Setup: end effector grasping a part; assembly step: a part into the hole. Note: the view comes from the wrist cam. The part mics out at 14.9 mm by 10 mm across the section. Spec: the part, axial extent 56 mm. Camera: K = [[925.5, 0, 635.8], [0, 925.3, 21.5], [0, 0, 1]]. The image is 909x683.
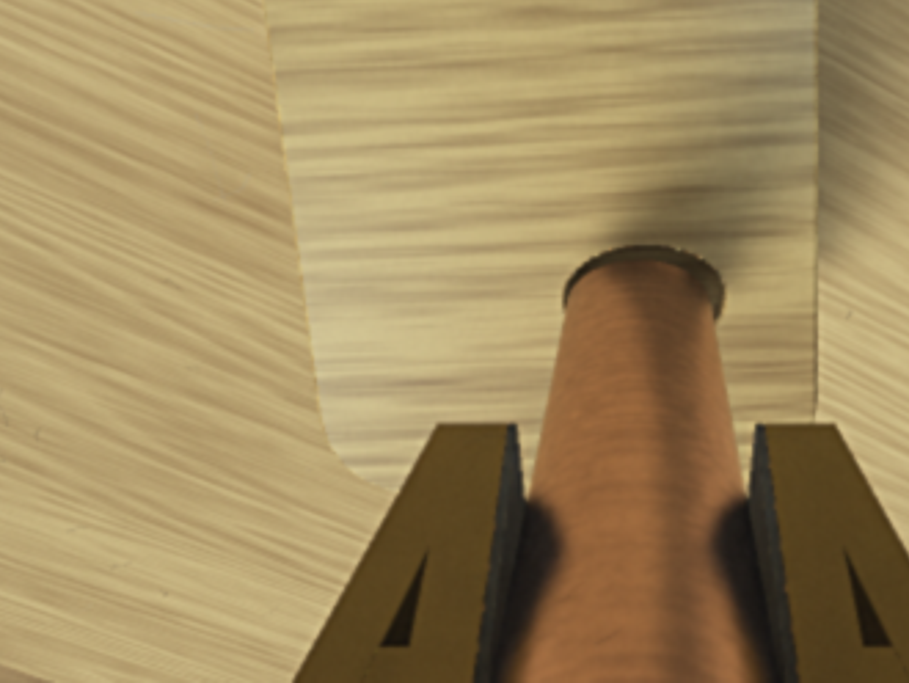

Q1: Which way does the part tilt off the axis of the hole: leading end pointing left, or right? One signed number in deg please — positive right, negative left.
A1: 0
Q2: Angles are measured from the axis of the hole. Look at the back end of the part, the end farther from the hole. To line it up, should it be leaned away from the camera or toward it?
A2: Away
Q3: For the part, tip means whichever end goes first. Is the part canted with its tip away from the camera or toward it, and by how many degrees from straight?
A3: Tip away from the camera, 7°
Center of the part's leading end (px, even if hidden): (639, 303)
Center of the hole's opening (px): (644, 299)
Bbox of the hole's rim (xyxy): [564, 246, 724, 351]
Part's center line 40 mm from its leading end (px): (636, 566)
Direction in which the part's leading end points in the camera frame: [0.01, -0.10, 1.00]
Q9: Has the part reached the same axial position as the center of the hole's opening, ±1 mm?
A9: Yes
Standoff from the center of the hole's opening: 0.7 mm
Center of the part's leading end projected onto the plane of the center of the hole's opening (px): (639, 299)
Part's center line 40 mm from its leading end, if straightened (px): (634, 641)
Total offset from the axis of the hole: 0.6 mm
